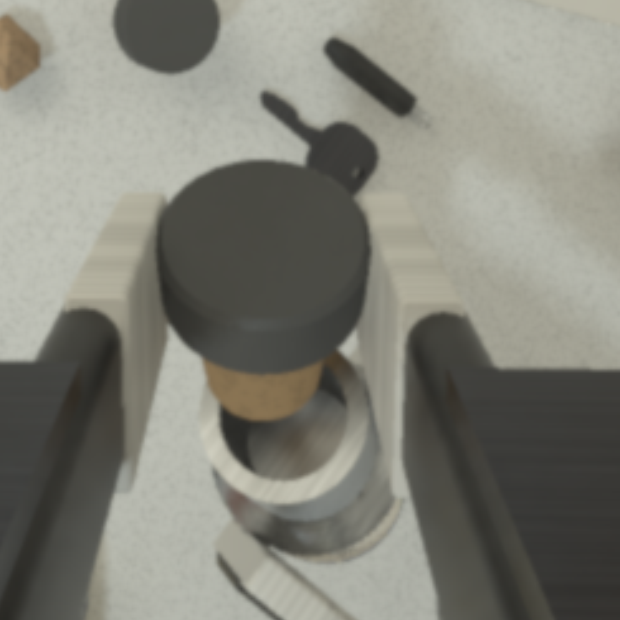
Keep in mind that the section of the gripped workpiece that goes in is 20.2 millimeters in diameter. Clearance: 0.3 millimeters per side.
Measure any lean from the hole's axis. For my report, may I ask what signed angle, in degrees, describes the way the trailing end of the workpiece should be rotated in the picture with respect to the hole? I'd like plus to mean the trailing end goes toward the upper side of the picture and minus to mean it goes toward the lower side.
-19°
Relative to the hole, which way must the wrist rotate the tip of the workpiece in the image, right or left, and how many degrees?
Right, 8 degrees
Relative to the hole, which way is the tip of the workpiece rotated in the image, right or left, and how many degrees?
Left, 8 degrees
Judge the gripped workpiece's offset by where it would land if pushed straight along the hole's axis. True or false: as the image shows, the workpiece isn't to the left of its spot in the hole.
False
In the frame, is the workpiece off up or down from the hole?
up
